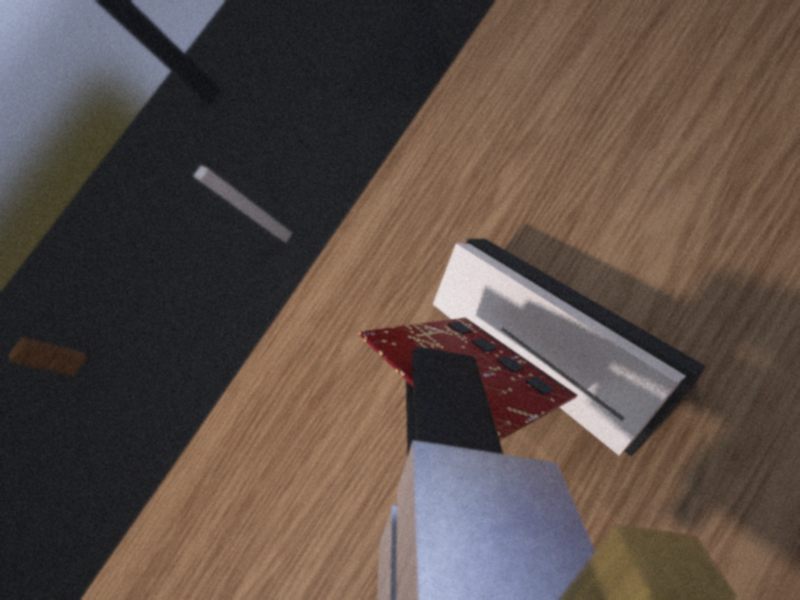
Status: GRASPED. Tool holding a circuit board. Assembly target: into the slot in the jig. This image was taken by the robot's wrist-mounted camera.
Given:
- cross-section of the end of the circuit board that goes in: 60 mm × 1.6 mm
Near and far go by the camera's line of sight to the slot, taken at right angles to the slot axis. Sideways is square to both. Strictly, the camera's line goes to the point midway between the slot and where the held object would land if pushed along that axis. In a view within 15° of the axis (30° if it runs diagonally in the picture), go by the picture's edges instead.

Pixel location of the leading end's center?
(515, 353)

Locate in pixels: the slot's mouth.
(555, 369)

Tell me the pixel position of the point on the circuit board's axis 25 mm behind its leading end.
(482, 362)

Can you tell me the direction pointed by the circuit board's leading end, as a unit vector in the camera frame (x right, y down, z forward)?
[0.72, -0.05, 0.69]

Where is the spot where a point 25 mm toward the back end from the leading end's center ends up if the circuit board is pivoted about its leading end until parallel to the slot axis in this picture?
(480, 364)

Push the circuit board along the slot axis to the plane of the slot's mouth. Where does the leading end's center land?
(524, 350)

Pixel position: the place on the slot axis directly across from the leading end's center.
(547, 373)

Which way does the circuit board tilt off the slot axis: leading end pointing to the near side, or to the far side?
Far side

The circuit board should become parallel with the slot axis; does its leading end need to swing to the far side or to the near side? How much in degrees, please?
Near side, 4°

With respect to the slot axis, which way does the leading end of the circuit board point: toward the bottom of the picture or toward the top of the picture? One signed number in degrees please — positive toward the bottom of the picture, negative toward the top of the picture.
1

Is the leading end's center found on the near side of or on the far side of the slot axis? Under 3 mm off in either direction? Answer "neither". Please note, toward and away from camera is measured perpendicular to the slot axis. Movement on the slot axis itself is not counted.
Far side

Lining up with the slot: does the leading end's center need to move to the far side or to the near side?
Near side

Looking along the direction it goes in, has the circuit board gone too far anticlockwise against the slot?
Yes
